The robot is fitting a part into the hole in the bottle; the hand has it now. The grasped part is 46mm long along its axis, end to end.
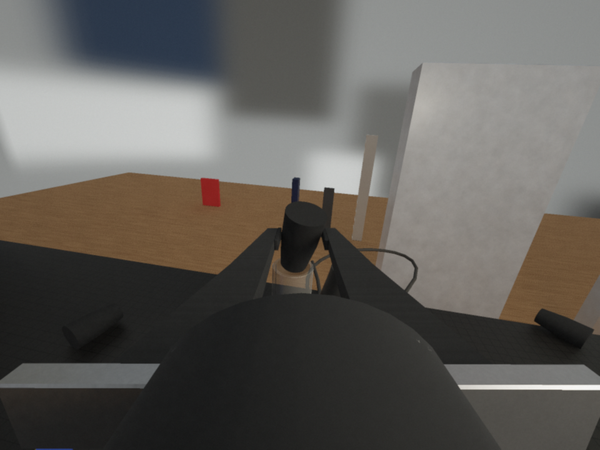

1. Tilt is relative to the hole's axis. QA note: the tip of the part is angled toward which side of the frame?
Left

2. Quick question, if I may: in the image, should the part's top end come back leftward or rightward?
It should come back 8° leftward.

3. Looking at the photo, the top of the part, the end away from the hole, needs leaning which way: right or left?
left

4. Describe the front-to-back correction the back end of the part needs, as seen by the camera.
Leaning away from the camera

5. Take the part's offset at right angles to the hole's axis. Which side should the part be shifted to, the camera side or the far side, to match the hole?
The far side, 3.5 mm.

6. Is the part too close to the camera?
Yes.

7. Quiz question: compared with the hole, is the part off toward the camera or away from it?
Toward it
